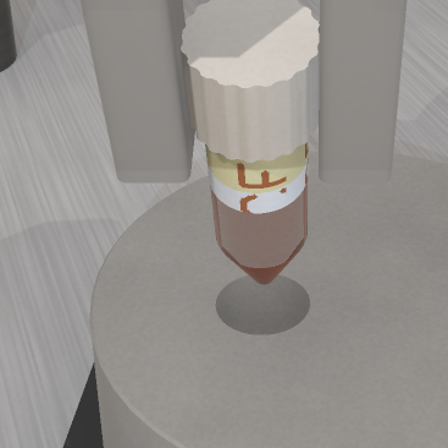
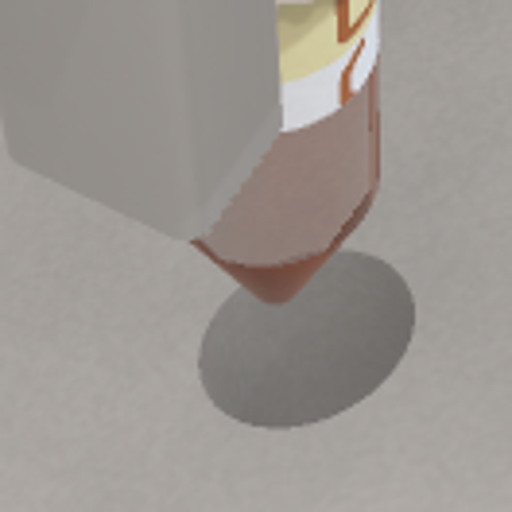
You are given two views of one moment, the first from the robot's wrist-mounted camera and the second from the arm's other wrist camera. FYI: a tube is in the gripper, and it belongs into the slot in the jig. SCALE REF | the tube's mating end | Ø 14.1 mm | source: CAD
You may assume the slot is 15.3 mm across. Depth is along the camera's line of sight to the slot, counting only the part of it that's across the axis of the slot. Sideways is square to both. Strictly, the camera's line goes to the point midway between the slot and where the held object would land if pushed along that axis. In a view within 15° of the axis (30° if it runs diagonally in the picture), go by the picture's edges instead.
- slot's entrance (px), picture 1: [263, 303]
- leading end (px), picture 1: [264, 275]
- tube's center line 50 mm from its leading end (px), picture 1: [252, 57]
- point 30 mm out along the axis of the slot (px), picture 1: [261, 144]
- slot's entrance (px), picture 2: [306, 336]
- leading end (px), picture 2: [275, 281]
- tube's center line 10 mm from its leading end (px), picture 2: [270, 195]
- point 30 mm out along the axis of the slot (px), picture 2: [158, 16]
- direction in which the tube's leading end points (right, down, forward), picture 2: [-0.02, 0.68, 0.73]
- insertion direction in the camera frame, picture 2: [0.26, 0.77, 0.59]
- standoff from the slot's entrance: 5.0 mm
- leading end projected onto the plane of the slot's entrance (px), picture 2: [298, 331]
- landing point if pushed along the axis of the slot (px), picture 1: [264, 299]

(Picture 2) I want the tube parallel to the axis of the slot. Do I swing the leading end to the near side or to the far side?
near side

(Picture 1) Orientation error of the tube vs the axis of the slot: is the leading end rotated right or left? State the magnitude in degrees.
right, 1.4°
